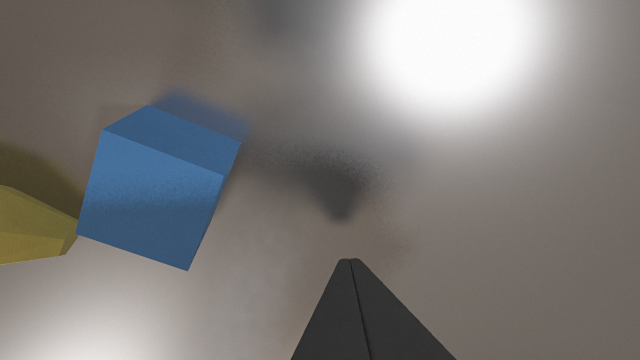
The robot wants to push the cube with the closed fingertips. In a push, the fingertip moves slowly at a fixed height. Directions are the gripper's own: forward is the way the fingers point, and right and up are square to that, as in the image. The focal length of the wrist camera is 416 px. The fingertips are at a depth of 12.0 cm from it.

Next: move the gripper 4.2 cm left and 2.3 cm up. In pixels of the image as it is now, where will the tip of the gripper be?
(191, 195)

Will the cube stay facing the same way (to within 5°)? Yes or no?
Yes
